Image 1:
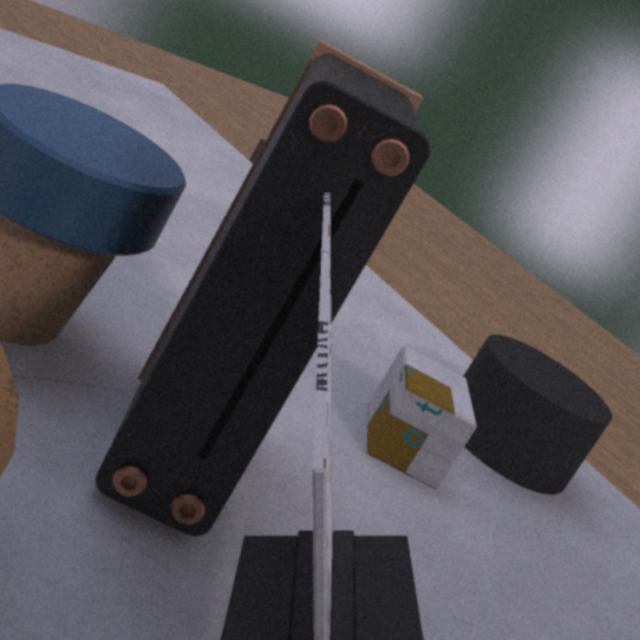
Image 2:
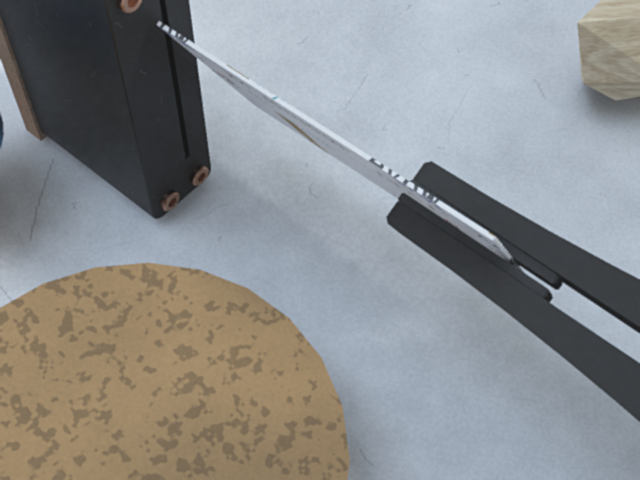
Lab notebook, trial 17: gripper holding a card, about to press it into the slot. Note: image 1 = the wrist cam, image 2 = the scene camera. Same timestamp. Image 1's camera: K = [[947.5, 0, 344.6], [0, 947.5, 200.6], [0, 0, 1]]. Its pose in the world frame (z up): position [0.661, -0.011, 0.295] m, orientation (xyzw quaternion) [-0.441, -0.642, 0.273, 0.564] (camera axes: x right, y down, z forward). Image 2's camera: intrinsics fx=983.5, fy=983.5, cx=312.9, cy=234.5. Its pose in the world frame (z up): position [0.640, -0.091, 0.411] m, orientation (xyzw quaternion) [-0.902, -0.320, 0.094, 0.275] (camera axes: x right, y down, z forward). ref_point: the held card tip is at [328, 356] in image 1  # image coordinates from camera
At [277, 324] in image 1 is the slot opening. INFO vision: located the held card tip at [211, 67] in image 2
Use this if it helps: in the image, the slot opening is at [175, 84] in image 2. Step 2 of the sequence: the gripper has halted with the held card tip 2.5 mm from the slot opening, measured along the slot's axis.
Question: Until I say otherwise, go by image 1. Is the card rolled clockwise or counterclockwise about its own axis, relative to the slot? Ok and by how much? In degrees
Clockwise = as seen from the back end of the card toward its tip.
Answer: 29 degrees counterclockwise

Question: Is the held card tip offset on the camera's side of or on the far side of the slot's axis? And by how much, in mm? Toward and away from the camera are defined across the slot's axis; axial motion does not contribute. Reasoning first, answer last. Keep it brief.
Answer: Image 1: tip at [328, 356], slot at [277, 324]
Image 2: tip at [211, 67], slot at [175, 84]
Let g be the gap along the axis, d the offset away from image 1's camera, and s the offset to the right in image 1
s ≈ 8.7 mm
In image 1 it looks 3.6 mm out along the axis: 0.37 g + 0.92 d - 0.07 s = 3.6
In image 2 it looks 4.6 mm out along the axis: 0.84 g + 0.53 d + 0.07 s = 4.6
Solving: g = 2.5 mm, d = 3.6 mm
=> 3.6 mm to the far side

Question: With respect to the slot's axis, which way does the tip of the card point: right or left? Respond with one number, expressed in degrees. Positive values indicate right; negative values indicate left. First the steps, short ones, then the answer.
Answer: Tip at [328, 356]
50 mm back along its center line: [325, 531]
If it were straight, that would be at [320, 541]
The difference has a component of 4.3 px right
At about 9.12 px/mm, that's 4.3 / 9.12 = 0.5 mm
Its back end leans asin(0.5 / 50) = 1° that way, so its tip points left
=> -1

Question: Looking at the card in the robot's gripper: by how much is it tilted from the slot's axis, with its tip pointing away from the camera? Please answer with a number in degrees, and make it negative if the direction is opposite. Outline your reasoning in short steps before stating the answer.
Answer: If it were straight, the card would be seen about 24° from end-on
It's seen about 22° from end-on
Its back end leans 24 - 22 = 2° towards the camera, so its tip points away from the camera
=> 2
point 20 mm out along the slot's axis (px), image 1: [267, 376]
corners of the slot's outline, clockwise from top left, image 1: [352, 182], [361, 186], [207, 456], [199, 452]
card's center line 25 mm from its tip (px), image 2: [290, 118]
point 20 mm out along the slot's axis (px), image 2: [238, 128]
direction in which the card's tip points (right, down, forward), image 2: [-0.76, -0.53, 0.38]
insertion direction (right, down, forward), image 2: [-0.76, -0.54, 0.36]
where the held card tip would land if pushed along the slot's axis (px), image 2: [204, 62]
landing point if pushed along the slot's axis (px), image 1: [328, 350]
